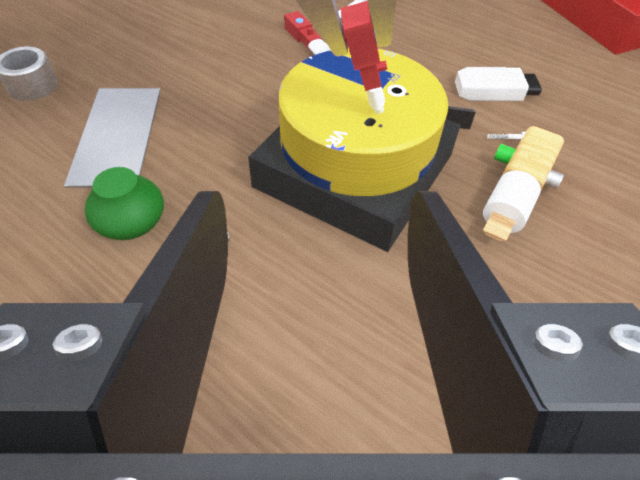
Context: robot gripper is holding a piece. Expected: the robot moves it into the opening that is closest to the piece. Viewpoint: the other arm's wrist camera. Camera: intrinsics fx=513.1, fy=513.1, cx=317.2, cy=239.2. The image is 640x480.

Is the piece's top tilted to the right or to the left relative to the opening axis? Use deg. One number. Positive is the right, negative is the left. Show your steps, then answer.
Leading end at (378, 108)
50 mm back along its center line: (357, 24)
If it were straight, that would be at (394, 0)
The difference has a component of 32.8 px to the left
At about 2.7 px/mm, that's 32.8 / 2.7 = 12.1 mm
Its top leans asin(12.1 / 50) = 14° that way, so its leading end points to the right
Answer: -14
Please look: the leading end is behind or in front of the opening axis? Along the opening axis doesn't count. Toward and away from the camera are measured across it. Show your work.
Leading end at (378, 108), opening at (370, 122)
Gap along the axis ≈ 1.0 mm
Pushed straight in, it lands at (378, 110)
Its miss has a component of 12.3 px away from the viewer
Scale that way ≈ 1.42 px/mm
Offset = 12.3 / 1.42 = 8.7 mm
Answer: behind
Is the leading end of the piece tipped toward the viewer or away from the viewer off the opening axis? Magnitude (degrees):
away, 16°
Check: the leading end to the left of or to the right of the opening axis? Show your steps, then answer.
Leading end at (378, 108), opening at (370, 122)
Gap along the axis ≈ 1.0 mm
Pushed straight in, it lands at (378, 110)
Its miss has a component of 6.7 px to the right
Scale that way ≈ 2.23 px/mm
Offset = 6.7 / 2.23 = 3.0 mm
Answer: right
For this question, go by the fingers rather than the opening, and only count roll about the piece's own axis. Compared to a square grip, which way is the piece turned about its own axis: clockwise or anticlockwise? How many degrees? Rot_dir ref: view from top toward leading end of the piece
Can't tell exactly from this view: somewhere between 1° clockwise and 28° anticlockwise. A closer look or another angle would help.
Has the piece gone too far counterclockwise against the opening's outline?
Yes
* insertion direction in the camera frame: [-0.02, 0.61, 0.79]
